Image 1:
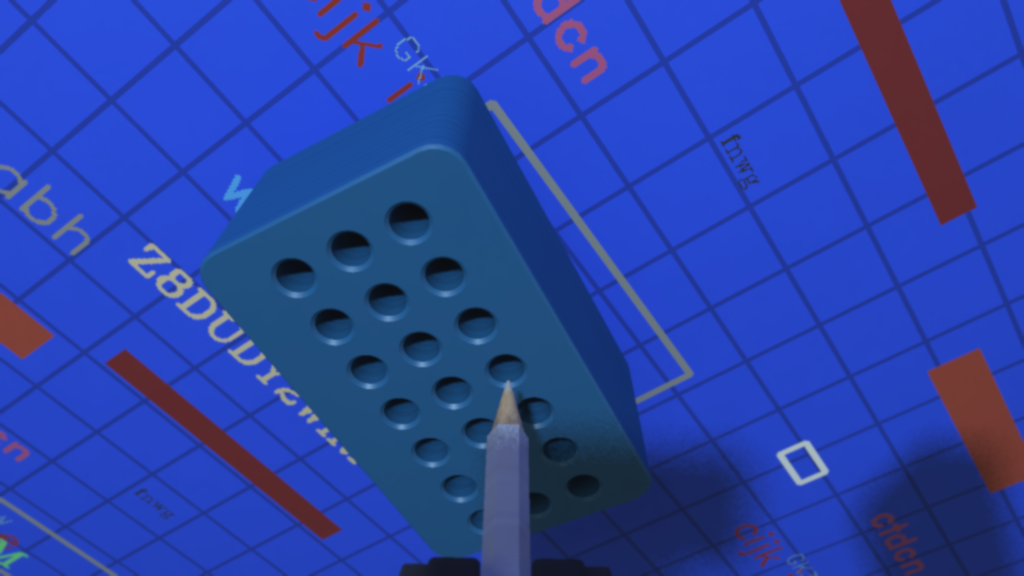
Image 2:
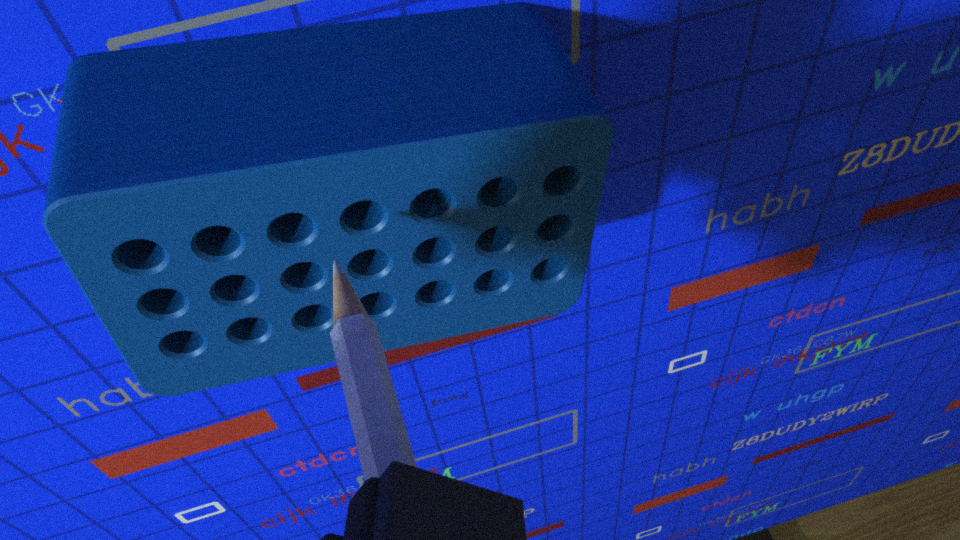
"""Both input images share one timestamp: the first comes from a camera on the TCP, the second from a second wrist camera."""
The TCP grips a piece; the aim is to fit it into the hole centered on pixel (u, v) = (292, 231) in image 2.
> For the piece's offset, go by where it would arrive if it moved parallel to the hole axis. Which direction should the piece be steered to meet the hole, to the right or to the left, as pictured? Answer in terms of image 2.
It should be steered to the left.
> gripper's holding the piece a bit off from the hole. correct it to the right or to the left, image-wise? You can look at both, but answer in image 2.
to the left
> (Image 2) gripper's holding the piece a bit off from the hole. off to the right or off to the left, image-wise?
to the right
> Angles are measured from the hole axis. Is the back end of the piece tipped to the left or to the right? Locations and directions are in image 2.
right
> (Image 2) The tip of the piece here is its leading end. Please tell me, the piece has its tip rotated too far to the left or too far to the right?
Too far to the left.
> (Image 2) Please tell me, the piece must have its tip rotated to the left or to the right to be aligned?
To the right.
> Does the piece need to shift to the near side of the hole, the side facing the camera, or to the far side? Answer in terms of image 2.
far
